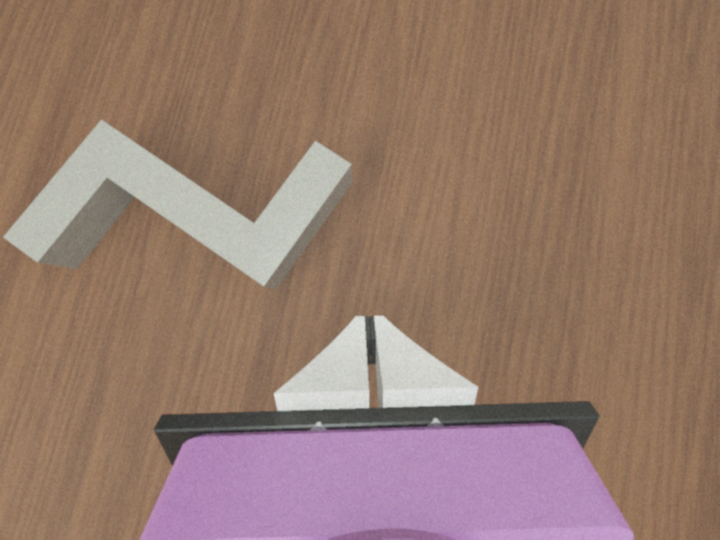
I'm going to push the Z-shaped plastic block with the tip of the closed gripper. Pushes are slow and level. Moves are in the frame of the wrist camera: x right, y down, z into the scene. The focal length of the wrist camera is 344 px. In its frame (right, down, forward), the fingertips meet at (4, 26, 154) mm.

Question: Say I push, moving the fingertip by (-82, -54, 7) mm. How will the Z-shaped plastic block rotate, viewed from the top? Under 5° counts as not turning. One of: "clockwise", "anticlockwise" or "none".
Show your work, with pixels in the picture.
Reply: The push goes from (369, 328) to (193, 210).
In the picture, it goes mostly left.
The center of mass is at (191, 207).
The push's line passes through the center of mass.
Pushing left, through the center of mass, slides it with almost no turn.
Answer: none

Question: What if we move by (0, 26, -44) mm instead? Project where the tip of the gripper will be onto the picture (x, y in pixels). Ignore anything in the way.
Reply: (373, 434)

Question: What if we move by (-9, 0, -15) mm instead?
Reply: (348, 334)
